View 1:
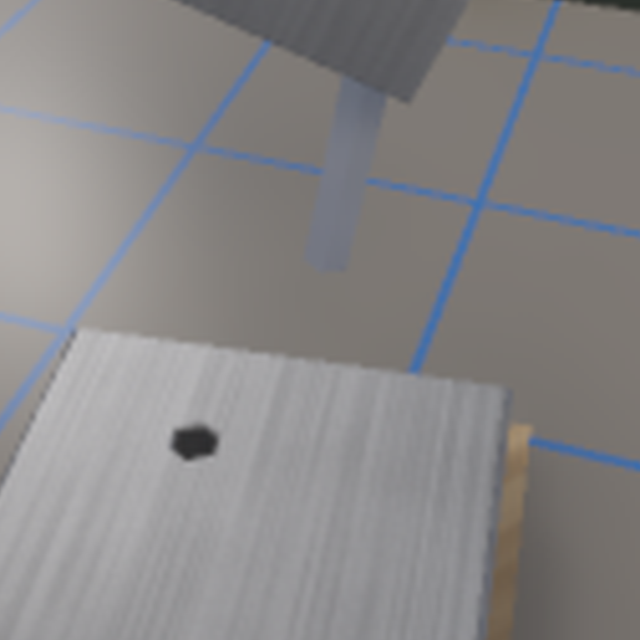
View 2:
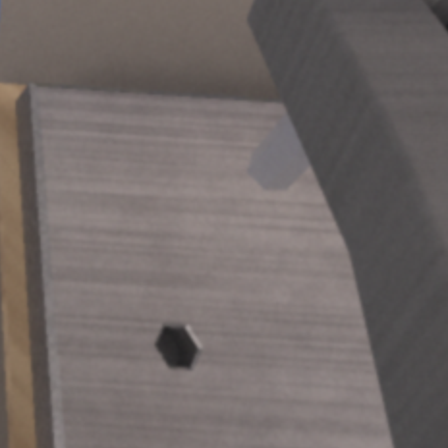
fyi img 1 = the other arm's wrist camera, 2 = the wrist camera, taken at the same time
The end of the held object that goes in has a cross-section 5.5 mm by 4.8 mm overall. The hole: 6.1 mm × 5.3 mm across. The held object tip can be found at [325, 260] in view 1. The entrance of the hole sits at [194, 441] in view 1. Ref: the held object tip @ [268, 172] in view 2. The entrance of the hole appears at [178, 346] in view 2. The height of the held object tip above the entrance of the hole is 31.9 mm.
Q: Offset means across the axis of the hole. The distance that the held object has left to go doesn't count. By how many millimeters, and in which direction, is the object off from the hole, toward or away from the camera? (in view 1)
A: 4 mm toward the camera

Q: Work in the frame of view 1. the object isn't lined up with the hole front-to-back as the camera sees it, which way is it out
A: forward, toward the camera

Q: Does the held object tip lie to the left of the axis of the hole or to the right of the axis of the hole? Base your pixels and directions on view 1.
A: Right

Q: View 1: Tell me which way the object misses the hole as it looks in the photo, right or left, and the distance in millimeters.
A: Right, 16 millimeters

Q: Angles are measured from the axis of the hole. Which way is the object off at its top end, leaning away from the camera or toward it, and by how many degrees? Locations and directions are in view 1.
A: Away from the camera, 2°

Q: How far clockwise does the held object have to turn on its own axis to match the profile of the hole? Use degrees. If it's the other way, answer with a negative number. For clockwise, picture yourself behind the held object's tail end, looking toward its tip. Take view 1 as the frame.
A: 3

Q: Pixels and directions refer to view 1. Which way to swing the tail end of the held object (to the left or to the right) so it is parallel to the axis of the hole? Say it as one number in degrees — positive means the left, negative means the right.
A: 10

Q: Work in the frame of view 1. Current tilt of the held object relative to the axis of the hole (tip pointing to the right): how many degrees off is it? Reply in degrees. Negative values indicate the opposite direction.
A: -10
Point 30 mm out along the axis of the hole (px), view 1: [182, 252]
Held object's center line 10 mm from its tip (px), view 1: [342, 184]
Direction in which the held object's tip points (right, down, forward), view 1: [-0.18, 0.79, 0.58]
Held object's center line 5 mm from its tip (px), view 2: [284, 154]
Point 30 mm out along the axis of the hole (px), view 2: [282, 317]
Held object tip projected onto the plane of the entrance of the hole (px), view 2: [166, 229]
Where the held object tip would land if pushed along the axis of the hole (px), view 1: [321, 462]
